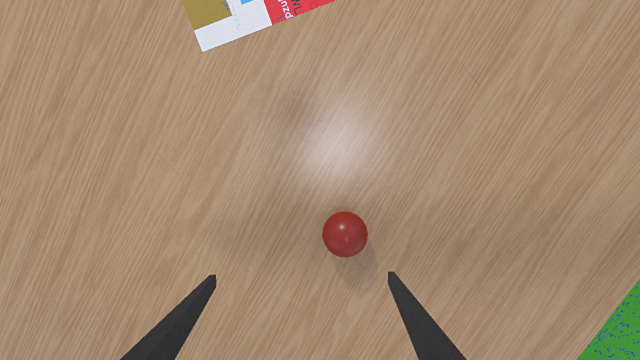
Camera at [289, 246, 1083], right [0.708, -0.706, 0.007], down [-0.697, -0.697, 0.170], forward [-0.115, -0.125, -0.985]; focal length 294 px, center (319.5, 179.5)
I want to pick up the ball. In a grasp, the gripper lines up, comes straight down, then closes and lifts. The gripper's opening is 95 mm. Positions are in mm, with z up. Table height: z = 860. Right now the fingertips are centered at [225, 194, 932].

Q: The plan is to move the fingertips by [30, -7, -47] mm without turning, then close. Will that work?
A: No.

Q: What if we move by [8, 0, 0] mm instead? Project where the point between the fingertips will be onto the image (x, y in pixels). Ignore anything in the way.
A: [312, 268]

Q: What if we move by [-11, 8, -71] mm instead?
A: [290, 236]

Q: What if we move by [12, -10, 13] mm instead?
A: [331, 288]

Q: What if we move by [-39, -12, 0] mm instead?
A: [269, 336]
